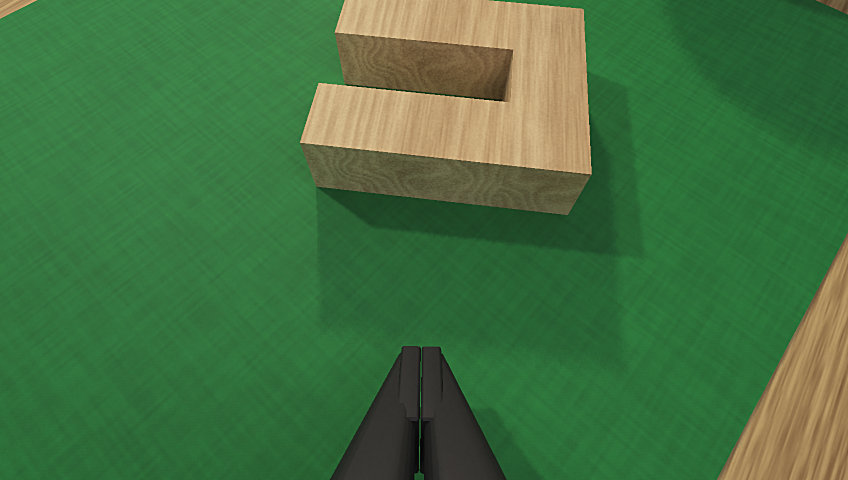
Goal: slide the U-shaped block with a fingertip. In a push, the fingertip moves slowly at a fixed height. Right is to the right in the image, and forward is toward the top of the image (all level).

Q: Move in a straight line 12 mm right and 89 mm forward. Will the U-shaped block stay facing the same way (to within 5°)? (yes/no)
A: yes

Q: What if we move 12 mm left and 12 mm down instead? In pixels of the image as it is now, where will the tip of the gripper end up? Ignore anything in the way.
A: (378, 377)

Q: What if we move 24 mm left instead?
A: (328, 368)

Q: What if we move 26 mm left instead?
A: (323, 369)
